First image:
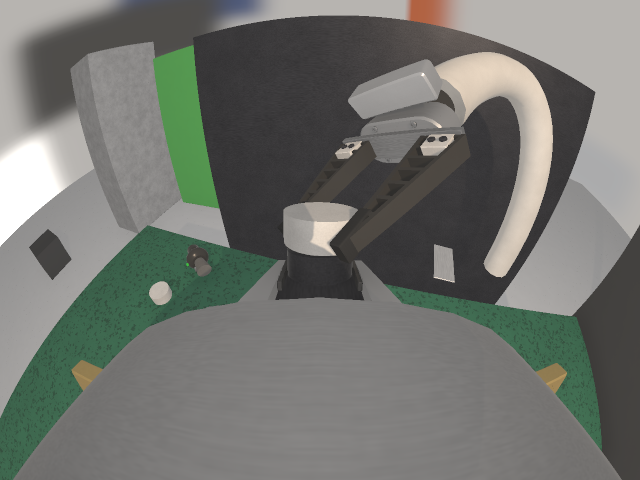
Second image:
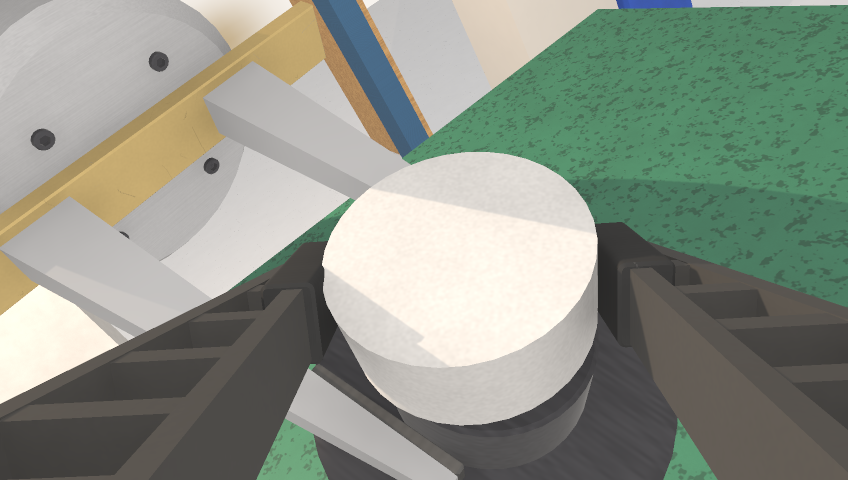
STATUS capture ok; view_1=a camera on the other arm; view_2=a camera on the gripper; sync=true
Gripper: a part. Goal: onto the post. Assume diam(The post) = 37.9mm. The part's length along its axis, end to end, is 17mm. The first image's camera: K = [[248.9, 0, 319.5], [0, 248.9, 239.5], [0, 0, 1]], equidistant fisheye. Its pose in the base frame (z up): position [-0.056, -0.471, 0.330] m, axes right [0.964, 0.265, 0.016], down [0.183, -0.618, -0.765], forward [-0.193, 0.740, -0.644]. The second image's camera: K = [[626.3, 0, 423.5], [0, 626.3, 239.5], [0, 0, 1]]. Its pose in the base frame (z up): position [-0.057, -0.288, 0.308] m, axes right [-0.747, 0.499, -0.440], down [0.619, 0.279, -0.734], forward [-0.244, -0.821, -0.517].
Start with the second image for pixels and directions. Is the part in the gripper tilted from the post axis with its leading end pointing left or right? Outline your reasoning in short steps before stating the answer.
Leading end at [471, 310]
10 mm back along its center line: [461, 274]
If it were straight, that would be at [469, 276]
The difference has a component of 7.8 px left
At about 6.34 px/mm, that's 7.8 / 6.34 = 1.2 mm
Its rear end leans asin(1.2 / 10) = 7° that way, so its leading end points right
=> Right
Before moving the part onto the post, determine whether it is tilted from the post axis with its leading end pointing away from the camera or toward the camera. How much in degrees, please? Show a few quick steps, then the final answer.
If it were straight, the part would be seen about 32° from end-on
It's seen about 36° from end-on
Its rear end leans 36 - 32 = 4° away from the camera, so its leading end points toward the camera
=> Toward, 4 deg
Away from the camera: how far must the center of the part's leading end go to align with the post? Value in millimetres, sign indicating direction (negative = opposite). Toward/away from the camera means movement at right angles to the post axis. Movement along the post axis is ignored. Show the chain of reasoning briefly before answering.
The second image: leading end at [471, 310], post at [487, 329]
The first image: leading end at [321, 240], post at [320, 246]
Let g be the gap along the axis, d the offset away from the second image's camera, and s the offset to the right in the second image
s ≈ -2.7 mm
In the second image it looks 3.1 mm out along the axis: 0.5 g + 0.87 d + 0.02 s = 3.1
In the first image it looks 3.4 mm out along the axis: 0.96 g - 0.15 d + 0.21 s = 3.4
Solving: g = 4.3 mm, d = 1.1 mm
=> -1.1
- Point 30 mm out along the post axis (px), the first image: [320, 194]
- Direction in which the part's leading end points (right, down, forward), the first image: [-0.03, 0.93, 0.36]
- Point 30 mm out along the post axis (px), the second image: [486, 218]
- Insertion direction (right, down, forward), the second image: [0.09, 0.62, 0.78]
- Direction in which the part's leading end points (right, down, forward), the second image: [0.21, 0.65, 0.73]
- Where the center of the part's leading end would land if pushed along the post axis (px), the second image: [472, 323]
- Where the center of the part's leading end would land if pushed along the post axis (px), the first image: [321, 248]
